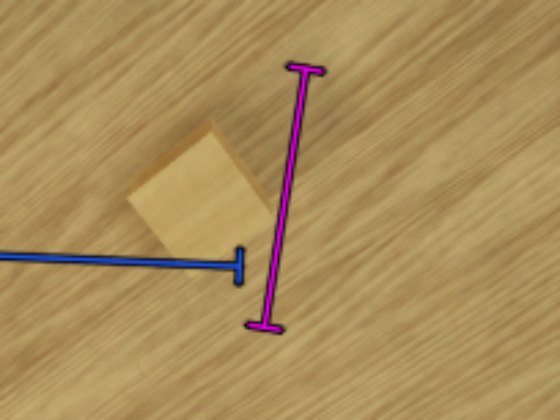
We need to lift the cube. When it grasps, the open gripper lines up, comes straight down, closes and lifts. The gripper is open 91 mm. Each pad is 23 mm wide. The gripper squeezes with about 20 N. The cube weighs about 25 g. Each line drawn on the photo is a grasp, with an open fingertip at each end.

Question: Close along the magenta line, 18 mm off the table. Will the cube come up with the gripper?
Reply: No.
